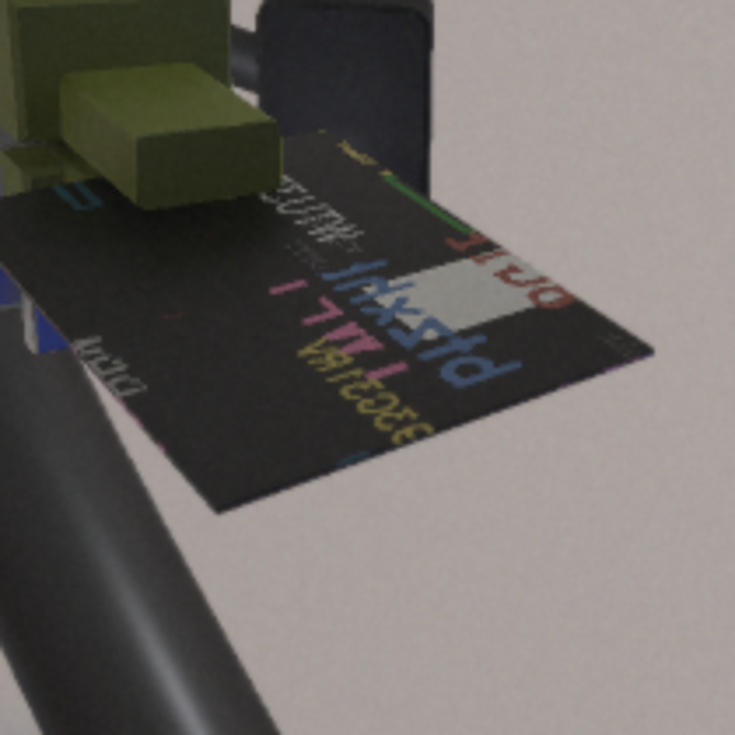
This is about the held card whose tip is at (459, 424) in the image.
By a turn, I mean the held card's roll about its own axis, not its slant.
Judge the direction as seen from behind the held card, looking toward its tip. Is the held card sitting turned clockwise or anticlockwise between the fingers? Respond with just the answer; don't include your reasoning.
Clockwise
